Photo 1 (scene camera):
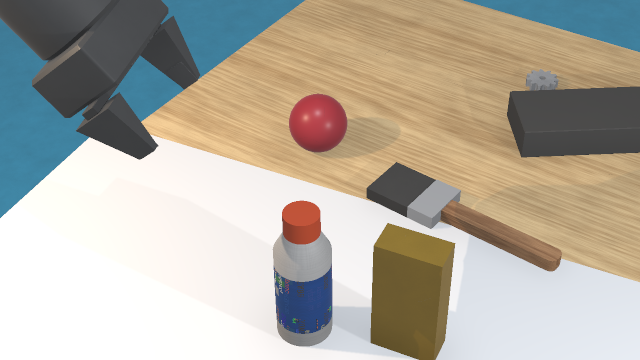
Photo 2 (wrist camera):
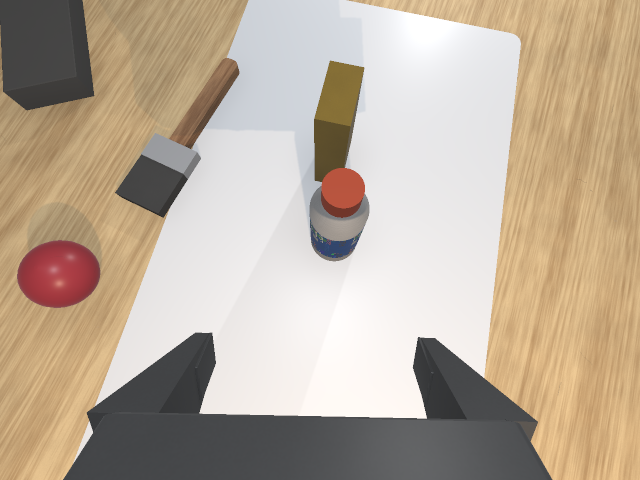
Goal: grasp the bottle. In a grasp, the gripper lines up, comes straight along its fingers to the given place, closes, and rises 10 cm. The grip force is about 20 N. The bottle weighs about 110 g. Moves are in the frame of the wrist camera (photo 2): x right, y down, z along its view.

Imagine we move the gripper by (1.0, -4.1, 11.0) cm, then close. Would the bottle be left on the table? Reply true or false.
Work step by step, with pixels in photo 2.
Open fingertips: (273, 243) and (387, 246)
Their height above the table: 8.4 cm
Way in: clear.
Between the pads: nothing. They close 0.3 cm short of it.
Answer: true

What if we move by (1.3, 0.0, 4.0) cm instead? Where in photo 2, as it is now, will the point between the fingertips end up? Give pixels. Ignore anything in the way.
(340, 325)

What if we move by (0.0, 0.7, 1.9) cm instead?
(315, 352)

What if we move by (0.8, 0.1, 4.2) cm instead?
(332, 327)

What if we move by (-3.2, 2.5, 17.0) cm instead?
(280, 319)

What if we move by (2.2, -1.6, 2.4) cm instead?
(362, 301)

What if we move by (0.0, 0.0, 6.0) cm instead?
(316, 317)

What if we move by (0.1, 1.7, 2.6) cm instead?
(317, 369)

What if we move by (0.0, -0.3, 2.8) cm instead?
(315, 326)
